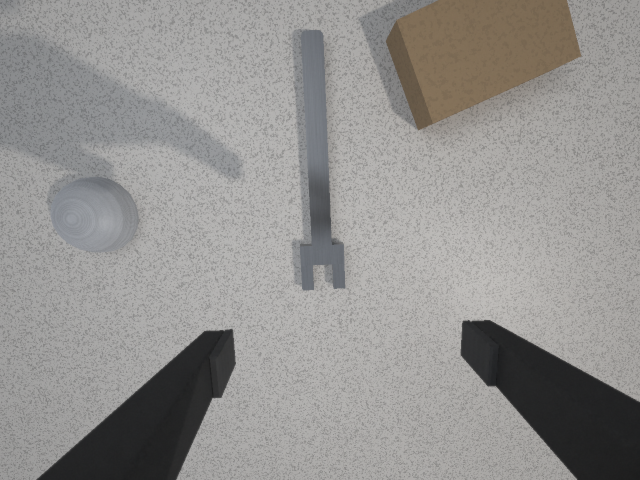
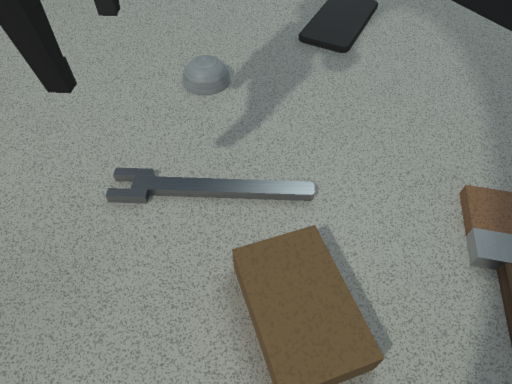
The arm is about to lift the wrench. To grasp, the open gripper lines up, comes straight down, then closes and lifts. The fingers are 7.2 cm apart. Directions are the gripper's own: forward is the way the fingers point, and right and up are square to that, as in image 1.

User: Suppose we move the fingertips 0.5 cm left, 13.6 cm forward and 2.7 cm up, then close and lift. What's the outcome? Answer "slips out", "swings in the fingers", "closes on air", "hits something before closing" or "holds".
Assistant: holds
